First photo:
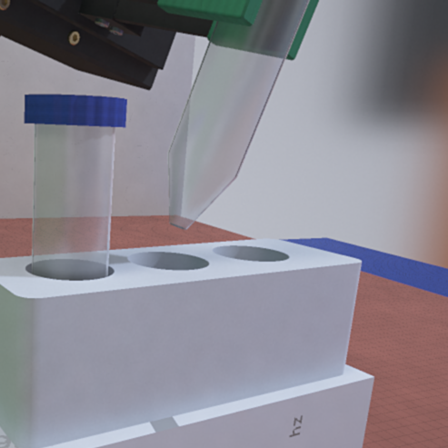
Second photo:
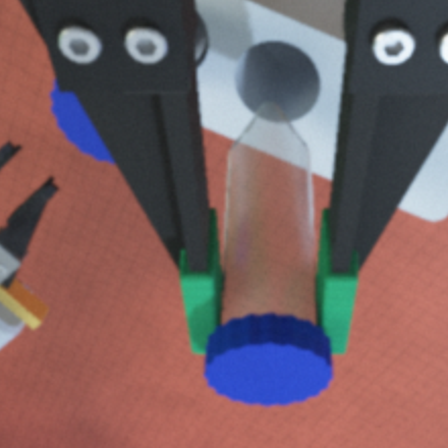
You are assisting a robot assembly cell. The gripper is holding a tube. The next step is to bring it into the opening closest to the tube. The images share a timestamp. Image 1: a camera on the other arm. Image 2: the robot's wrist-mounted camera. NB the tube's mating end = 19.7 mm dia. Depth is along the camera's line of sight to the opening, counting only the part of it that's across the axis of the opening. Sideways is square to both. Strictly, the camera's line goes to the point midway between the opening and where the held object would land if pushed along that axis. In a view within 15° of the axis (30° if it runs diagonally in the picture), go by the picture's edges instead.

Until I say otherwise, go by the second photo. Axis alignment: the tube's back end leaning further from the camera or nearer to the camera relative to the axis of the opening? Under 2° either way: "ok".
Further

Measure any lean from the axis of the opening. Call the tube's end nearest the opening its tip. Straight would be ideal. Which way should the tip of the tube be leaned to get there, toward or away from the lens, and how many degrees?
Away from the lens, 7.9°

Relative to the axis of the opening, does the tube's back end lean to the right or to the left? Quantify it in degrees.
15.0° right

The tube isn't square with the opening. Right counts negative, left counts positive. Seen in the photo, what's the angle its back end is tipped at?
-15.0°

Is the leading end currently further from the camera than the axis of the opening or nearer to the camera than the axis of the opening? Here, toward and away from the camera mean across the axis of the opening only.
Further

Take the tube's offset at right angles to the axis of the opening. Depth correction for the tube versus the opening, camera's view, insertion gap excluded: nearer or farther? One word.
nearer
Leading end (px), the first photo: (177,226)
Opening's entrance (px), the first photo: (168,260)
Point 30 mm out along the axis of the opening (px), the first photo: (176,152)
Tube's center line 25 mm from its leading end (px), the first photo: (212,138)
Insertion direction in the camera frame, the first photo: [-0.04, 0.97, 0.24]
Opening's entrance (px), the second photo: (277,83)
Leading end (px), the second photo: (269,109)
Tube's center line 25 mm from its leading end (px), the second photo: (269,181)
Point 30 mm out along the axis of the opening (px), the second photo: (252,141)
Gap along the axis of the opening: 1.0 cm
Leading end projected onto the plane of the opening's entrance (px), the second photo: (277,91)
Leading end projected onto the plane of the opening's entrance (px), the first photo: (175,261)
